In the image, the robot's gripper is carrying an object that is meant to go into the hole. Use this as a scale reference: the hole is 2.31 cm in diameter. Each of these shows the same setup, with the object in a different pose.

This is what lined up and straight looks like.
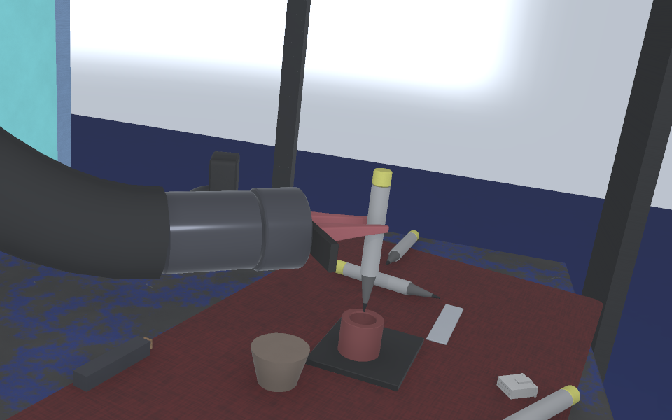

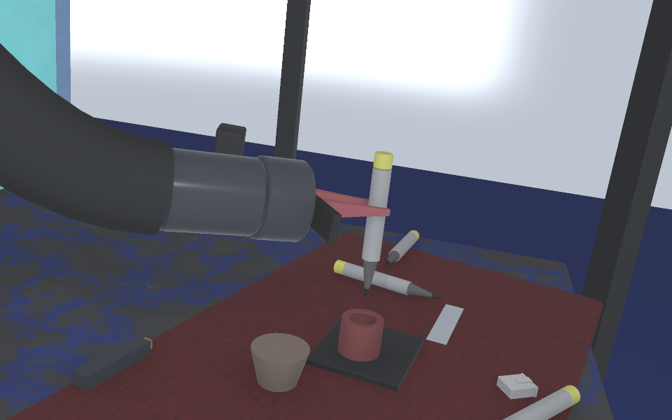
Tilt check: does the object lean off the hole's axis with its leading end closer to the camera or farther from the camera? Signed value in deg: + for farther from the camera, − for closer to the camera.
-1
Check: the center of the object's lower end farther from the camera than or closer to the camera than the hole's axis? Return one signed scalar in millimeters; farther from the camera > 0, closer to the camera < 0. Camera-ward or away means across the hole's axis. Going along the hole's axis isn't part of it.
-0.1

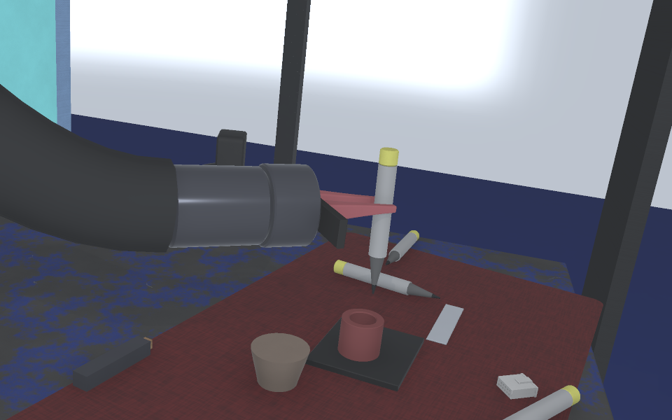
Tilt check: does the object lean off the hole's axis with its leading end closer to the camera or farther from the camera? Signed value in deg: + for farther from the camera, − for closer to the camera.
0
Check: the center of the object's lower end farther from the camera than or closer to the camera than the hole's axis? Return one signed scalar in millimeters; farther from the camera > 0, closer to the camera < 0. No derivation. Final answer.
2.2

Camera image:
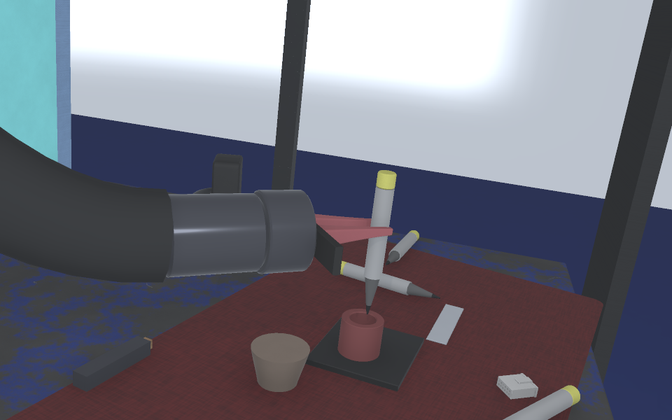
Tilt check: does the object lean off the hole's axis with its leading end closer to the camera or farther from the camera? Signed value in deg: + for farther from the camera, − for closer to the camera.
0
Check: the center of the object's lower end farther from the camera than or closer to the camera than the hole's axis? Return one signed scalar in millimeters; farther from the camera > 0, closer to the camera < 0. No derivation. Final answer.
-1.9

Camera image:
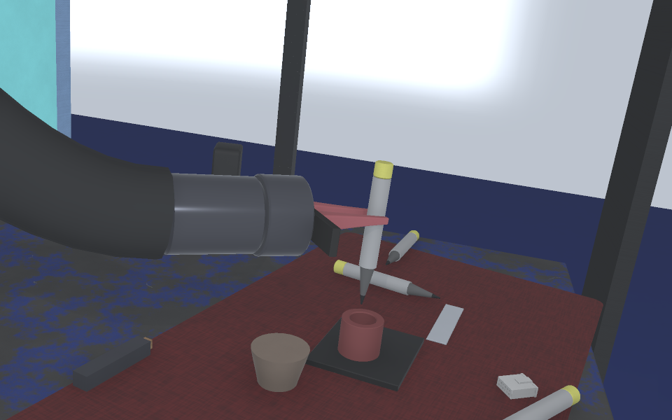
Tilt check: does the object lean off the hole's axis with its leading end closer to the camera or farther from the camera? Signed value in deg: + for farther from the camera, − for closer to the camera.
-2
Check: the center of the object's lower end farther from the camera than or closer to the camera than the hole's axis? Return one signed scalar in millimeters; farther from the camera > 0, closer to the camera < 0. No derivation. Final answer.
5.4

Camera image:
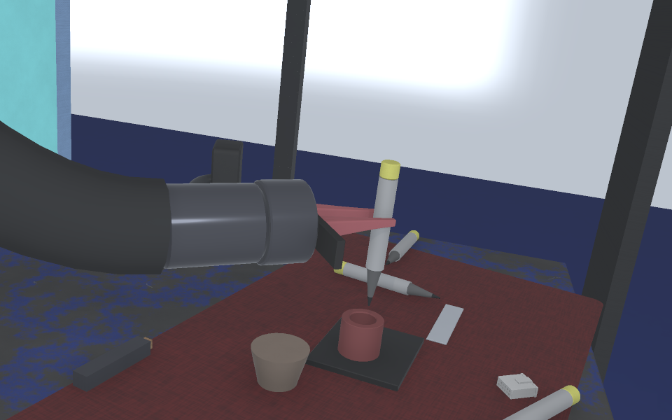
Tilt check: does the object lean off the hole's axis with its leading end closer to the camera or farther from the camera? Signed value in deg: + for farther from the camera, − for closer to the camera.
2
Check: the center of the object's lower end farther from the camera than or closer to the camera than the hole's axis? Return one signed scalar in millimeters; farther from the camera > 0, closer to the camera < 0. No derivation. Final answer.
-8.1

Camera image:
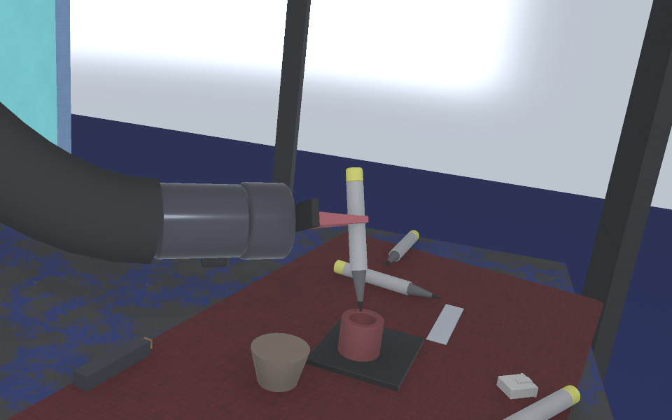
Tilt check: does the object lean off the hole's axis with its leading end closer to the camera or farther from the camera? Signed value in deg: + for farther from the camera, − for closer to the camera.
-23
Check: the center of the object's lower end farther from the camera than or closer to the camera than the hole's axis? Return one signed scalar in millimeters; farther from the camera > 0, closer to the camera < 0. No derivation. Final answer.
5.3

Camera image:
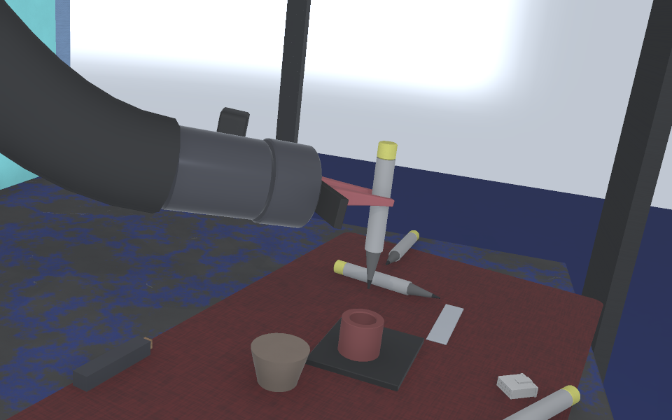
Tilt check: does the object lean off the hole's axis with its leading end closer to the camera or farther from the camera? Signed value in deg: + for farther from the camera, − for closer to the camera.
0
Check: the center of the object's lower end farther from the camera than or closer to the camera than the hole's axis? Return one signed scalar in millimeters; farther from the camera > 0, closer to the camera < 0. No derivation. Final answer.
-2.5
